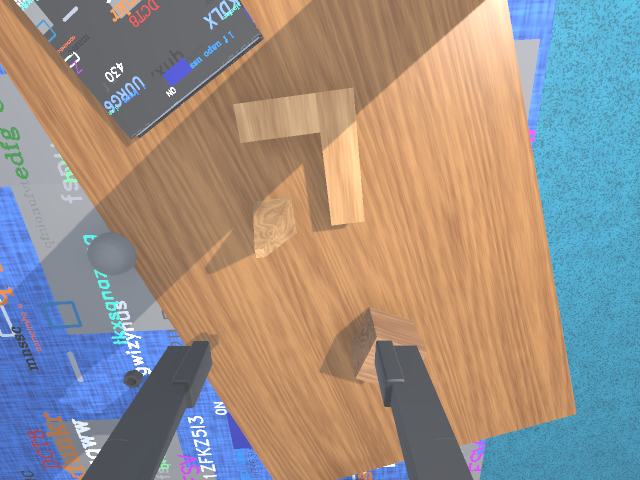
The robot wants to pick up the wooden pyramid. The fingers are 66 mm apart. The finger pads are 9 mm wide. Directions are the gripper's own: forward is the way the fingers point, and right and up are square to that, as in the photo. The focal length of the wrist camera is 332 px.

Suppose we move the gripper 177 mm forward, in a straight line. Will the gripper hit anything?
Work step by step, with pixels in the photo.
Path of the gripper's tip: [293, 352] to [307, 221]
Height above the table: 178 mm to 1 mm
After 100 mm, a finger hits the wooden pyramid at [254, 248].
Answer: Yes

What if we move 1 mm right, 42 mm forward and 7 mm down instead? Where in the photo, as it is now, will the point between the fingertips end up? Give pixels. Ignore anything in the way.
[300, 310]

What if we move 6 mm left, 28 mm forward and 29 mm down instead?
[286, 362]

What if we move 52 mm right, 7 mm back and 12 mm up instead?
[431, 339]

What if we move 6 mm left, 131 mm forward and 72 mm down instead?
[299, 318]
